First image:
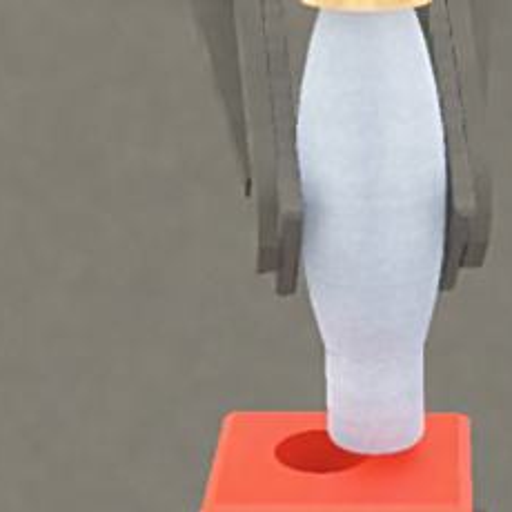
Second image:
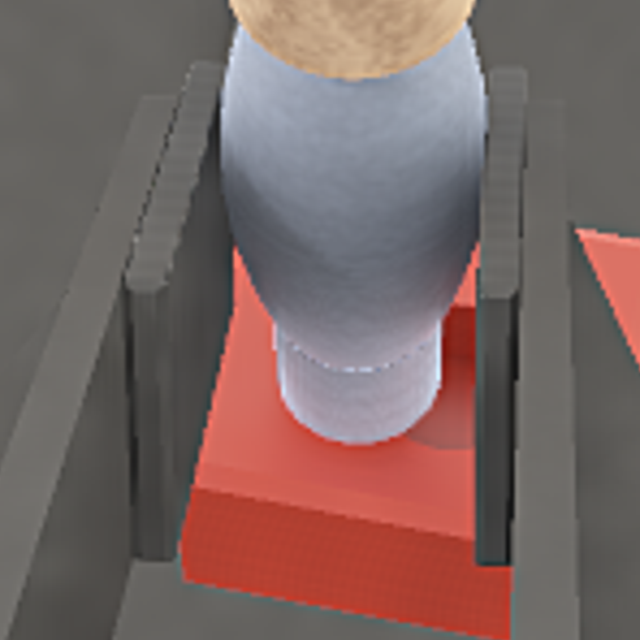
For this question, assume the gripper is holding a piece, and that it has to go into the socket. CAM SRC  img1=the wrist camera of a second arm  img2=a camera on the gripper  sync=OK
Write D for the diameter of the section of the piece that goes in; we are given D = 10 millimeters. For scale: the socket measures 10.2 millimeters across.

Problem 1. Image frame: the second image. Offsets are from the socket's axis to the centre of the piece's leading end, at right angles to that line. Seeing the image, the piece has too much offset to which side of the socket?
The left
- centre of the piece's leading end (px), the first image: (376, 433)
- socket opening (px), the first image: (322, 450)
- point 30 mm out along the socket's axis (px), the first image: (311, 167)
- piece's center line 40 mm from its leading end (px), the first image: (367, 40)
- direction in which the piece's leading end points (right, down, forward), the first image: [-0.01, 0.85, 0.53]
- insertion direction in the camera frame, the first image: [-0.01, 0.84, 0.54]
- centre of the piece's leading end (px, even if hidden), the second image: (359, 373)
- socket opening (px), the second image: (453, 376)
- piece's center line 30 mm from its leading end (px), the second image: (354, 119)
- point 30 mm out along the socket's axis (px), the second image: (463, 119)
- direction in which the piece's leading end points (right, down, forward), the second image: [-0.08, 0.47, 0.88]
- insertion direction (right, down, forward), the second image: [-0.08, 0.48, 0.87]
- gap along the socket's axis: 0.12 cm
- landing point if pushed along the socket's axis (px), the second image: (359, 382)
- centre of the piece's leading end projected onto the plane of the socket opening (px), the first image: (376, 444)
